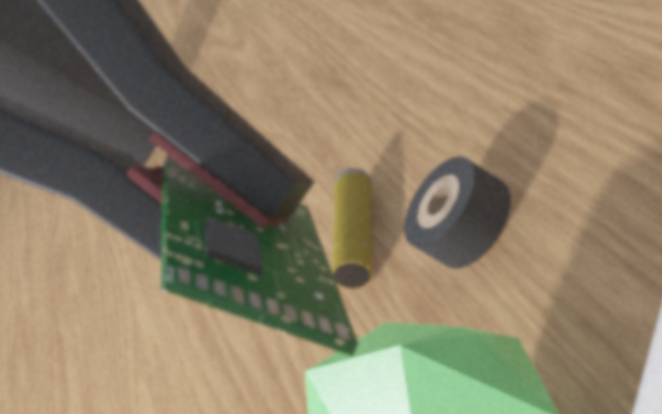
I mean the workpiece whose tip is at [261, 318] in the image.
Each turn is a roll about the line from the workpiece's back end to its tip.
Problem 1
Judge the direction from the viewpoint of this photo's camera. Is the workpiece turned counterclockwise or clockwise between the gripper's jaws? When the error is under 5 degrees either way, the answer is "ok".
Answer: Counterclockwise
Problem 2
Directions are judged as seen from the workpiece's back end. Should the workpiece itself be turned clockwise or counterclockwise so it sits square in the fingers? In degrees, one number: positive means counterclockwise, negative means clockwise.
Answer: 11
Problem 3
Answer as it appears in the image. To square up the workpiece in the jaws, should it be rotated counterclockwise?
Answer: No
